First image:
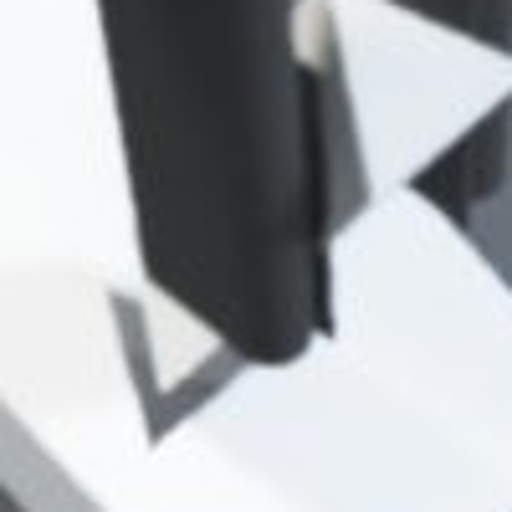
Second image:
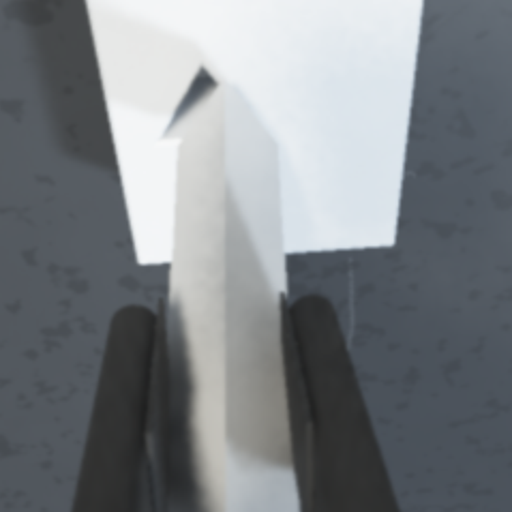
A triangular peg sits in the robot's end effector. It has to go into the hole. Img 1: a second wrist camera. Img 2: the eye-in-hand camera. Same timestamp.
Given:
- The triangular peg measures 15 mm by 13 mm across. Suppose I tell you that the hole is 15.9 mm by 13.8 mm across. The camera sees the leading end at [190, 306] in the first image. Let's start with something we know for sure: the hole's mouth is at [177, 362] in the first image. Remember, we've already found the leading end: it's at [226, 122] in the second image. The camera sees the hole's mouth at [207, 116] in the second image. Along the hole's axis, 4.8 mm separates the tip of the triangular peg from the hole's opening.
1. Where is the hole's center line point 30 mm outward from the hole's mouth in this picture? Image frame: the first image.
[260, 259]
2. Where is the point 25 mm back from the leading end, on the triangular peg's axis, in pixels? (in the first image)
[261, 233]
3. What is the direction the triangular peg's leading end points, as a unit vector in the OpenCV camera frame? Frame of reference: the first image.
[-0.32, 0.12, 0.94]
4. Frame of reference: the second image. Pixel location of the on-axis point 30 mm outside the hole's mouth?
[214, 268]
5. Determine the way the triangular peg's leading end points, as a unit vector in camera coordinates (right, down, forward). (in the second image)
[-0.01, -0.75, 0.66]
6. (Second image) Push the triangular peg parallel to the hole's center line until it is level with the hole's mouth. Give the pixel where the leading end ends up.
[225, 101]
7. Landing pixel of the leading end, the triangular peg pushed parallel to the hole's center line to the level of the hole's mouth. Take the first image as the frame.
[179, 321]
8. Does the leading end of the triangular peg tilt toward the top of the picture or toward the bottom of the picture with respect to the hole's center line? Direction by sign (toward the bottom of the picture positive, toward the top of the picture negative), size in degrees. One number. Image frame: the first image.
-4
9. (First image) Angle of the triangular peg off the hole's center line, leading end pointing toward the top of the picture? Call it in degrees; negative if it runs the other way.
+4
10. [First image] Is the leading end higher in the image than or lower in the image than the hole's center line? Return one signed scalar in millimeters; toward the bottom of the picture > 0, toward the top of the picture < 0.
-4.0
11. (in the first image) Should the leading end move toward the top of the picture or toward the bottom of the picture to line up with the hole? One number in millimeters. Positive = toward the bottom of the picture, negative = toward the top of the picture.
+4.0
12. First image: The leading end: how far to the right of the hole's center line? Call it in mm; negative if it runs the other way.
0.0
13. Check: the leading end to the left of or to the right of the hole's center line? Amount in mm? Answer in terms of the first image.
0.0 mm
